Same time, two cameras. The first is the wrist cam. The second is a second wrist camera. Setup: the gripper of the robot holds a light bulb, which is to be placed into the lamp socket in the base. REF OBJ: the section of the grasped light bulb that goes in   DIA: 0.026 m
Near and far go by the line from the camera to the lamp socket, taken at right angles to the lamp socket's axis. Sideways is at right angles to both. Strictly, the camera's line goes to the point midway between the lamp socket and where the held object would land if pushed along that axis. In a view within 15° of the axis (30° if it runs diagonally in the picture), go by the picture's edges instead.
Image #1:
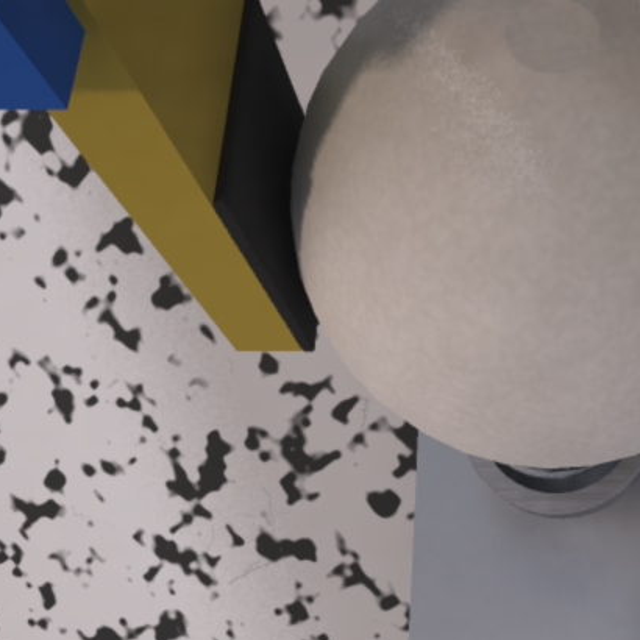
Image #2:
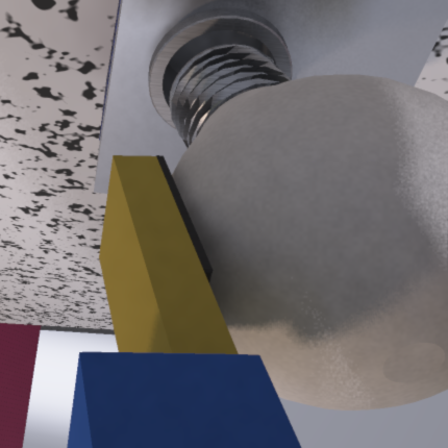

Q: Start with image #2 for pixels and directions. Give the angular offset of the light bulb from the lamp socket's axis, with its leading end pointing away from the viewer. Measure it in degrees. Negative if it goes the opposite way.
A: 1

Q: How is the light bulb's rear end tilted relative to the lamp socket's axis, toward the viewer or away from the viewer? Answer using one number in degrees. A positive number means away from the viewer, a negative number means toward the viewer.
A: -1

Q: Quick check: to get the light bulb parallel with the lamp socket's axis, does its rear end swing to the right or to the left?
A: left

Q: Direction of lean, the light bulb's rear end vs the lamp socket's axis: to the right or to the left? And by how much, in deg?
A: right, 12 degrees

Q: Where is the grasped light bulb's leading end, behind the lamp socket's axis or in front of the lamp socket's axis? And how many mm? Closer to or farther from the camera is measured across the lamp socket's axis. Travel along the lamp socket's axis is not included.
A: 0.0 mm
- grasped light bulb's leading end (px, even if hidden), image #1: [552, 404]
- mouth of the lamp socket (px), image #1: [557, 414]
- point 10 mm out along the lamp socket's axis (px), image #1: [546, 398]
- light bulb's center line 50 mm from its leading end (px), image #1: [552, 248]
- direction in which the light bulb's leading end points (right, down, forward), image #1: [0.01, 0.37, 0.93]
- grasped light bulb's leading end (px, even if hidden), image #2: [221, 93]
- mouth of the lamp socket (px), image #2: [218, 81]
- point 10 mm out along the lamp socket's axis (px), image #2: [221, 102]
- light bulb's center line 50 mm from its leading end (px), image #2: [307, 213]
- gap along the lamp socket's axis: 6.0 mm
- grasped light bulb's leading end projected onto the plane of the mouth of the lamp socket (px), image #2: [219, 81]
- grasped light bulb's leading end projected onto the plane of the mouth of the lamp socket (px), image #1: [559, 413]
